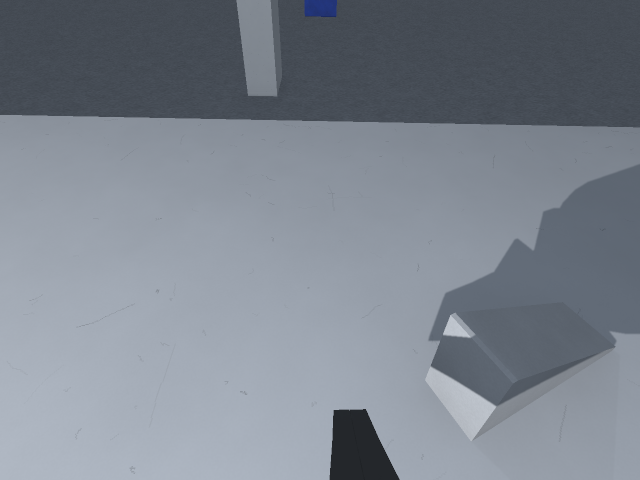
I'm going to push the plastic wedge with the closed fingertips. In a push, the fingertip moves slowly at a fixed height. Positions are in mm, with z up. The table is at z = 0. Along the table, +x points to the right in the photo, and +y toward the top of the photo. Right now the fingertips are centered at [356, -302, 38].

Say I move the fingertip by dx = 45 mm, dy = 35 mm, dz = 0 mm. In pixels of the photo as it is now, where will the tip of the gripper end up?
[476, 323]

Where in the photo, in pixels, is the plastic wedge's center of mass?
[513, 357]

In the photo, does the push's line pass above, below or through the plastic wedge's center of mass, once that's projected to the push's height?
Above it

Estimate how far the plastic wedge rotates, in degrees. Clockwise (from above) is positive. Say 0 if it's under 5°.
10
